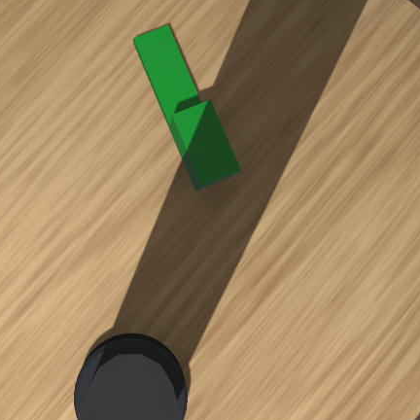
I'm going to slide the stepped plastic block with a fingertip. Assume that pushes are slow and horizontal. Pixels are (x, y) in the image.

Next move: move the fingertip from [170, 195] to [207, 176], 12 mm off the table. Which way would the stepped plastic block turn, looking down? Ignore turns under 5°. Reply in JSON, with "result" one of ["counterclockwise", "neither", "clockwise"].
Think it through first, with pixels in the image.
In the image, it goes mostly right.
The center of mass is at [193, 127].
The push's line passes below the center of mass.
Pushing right, below the center of mass, turns it counterclockwise.
Answer: {"result": "counterclockwise"}
